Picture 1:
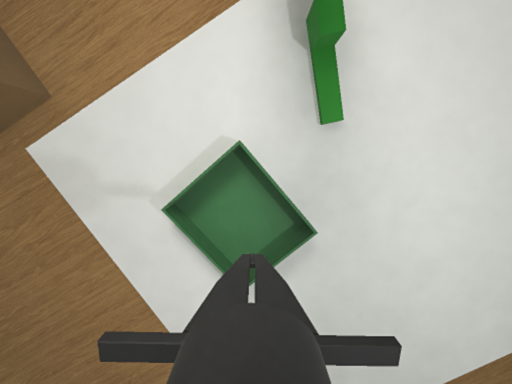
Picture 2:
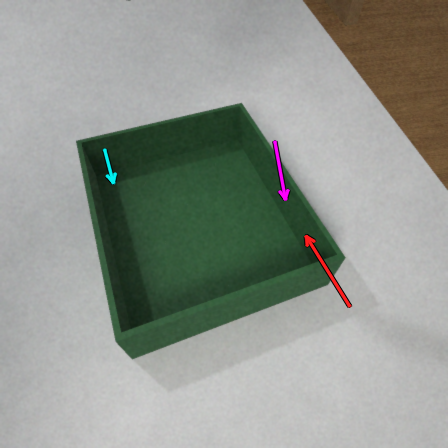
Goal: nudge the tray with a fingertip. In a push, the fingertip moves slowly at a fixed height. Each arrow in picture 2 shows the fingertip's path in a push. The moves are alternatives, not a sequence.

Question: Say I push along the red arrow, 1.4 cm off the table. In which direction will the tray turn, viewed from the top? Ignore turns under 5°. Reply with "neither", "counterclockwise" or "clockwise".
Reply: counterclockwise

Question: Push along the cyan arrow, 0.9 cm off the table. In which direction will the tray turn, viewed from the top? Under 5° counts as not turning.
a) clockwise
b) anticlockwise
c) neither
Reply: b
